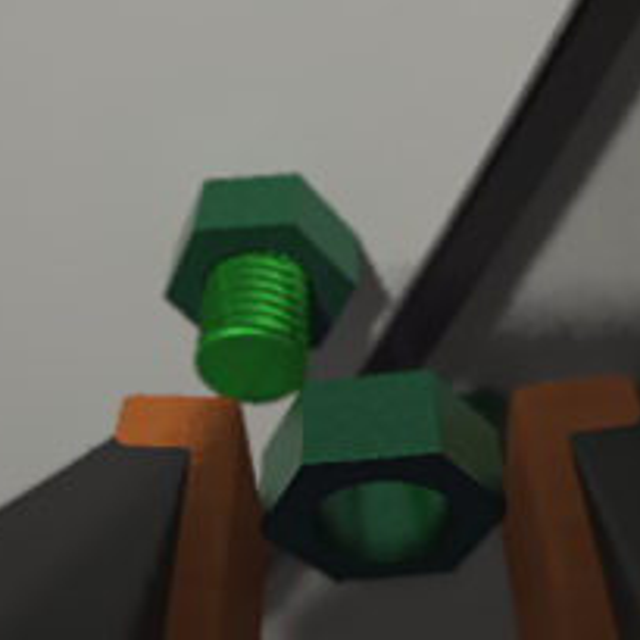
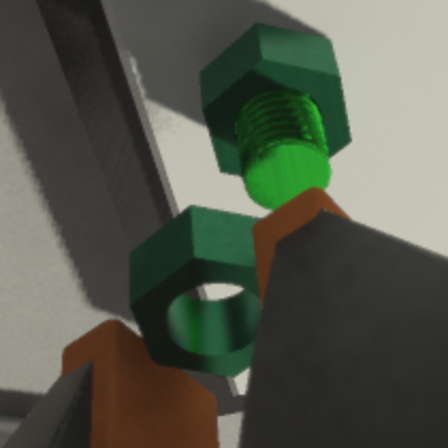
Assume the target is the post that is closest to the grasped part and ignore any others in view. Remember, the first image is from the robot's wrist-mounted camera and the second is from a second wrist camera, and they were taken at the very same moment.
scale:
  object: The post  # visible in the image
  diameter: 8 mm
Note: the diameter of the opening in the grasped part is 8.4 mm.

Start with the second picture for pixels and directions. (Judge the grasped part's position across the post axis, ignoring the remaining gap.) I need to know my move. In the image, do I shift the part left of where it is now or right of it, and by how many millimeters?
Right of it, 7.6 mm
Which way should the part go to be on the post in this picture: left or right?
right
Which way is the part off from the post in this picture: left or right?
left
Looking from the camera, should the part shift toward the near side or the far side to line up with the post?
Near side
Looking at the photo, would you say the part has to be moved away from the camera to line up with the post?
No
